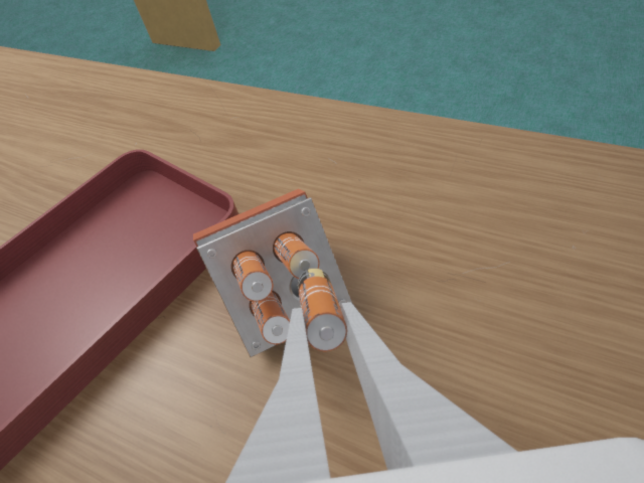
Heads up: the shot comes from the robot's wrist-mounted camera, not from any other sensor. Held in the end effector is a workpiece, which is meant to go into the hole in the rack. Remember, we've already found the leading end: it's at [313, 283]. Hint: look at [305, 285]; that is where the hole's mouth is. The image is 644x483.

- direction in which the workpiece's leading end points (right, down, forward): [-0.10, -0.24, 0.97]

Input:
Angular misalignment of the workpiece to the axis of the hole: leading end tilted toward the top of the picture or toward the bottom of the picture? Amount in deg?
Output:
up, 2 degrees
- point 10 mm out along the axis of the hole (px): [309, 291]

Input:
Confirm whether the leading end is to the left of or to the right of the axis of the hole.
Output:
left
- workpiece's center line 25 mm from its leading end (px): [319, 304]
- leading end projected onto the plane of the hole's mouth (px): [293, 260]
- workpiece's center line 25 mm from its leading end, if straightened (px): [329, 302]
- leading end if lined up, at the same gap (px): [327, 314]

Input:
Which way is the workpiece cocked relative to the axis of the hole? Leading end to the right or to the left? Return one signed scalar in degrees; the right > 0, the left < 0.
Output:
+9

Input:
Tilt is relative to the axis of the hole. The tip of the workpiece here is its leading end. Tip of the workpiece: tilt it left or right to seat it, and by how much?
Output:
Left by 9°
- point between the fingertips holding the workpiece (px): [322, 318]
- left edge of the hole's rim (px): [291, 287]

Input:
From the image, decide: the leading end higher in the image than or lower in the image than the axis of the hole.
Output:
higher

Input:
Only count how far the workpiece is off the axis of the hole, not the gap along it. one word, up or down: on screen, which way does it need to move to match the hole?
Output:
down
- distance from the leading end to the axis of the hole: 15.7 mm
